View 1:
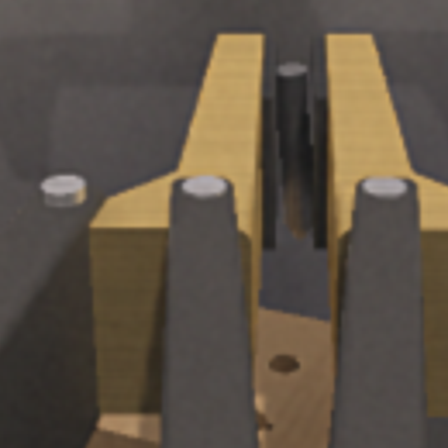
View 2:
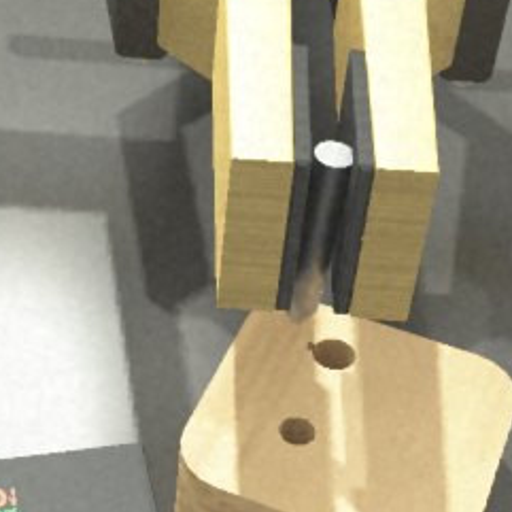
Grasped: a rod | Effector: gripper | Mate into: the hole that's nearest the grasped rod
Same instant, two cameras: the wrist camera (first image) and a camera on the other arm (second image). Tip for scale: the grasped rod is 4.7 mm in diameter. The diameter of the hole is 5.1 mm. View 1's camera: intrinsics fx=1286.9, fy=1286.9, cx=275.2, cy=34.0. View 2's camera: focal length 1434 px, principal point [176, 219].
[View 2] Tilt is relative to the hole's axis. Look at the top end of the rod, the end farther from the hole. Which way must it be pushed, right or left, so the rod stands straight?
Left

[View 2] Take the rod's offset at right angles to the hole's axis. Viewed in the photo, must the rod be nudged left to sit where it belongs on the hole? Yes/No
No

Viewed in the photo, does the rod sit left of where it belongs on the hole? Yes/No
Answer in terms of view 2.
Yes

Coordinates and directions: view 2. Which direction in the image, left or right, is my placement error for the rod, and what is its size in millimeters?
Left, 2.4 mm

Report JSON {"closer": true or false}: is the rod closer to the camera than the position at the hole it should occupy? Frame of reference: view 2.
{"closer": true}

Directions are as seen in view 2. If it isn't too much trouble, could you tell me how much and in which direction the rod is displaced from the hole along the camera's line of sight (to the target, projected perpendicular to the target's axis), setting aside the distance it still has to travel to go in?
0.9 mm toward the camera
